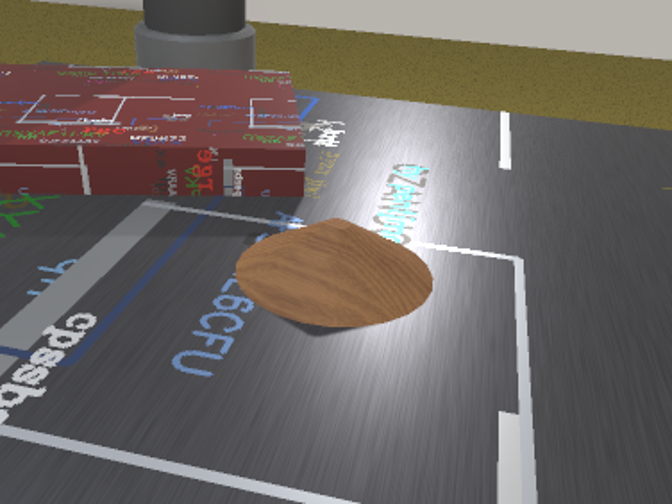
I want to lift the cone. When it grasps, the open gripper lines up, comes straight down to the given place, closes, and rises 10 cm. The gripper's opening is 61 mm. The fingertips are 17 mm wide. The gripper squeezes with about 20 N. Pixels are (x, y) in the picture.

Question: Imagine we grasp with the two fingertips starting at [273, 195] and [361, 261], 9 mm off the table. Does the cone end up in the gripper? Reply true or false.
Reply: false
